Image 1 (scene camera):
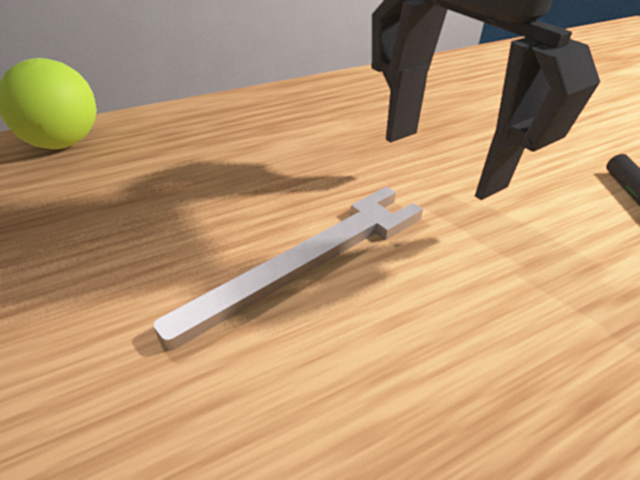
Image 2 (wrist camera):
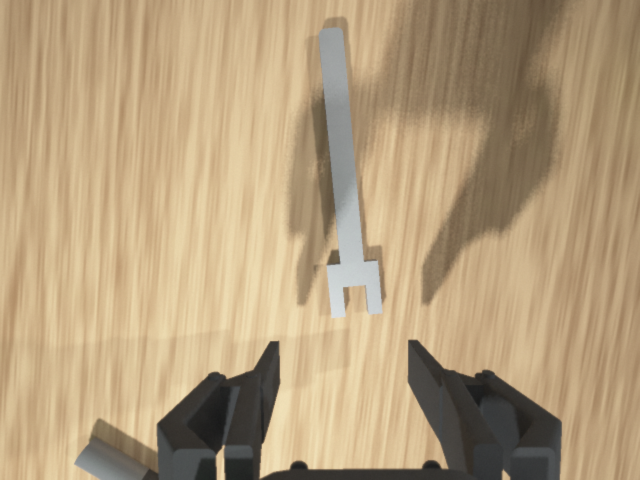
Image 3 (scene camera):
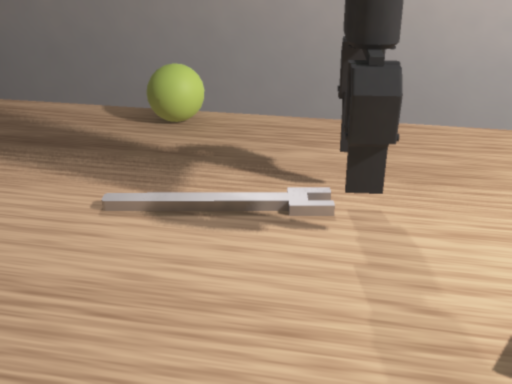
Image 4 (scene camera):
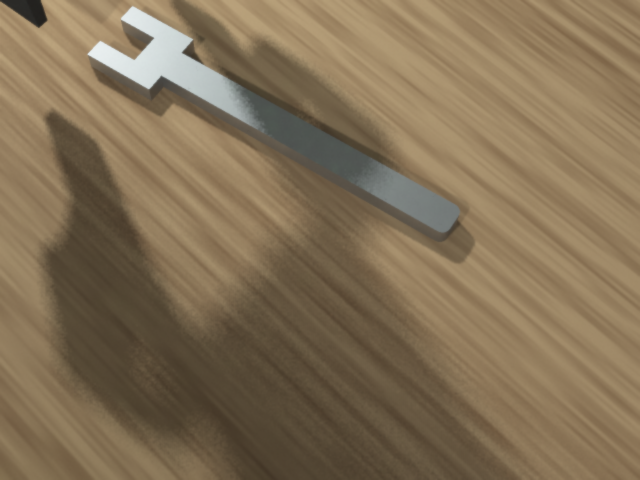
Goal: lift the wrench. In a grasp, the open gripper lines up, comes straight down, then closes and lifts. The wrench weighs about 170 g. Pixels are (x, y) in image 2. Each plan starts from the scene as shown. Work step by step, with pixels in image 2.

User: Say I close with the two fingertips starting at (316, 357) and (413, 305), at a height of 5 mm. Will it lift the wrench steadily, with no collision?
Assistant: Way in: clear.
The fingers overlap it by 3 mm from their tips.
They only catch its edge, so the first finger pushes it aside.
Answer: No.

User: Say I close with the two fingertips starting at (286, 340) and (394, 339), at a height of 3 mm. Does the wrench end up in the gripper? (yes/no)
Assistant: Way in: clear.
Between the pads: nothing. They close 4 mm to the side of it.
Answer: no

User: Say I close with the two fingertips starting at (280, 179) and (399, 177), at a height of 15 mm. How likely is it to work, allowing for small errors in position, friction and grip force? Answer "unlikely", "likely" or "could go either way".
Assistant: Way in: clear.
Between the pads: nothing. They close 7 mm short of it.
Answer: unlikely
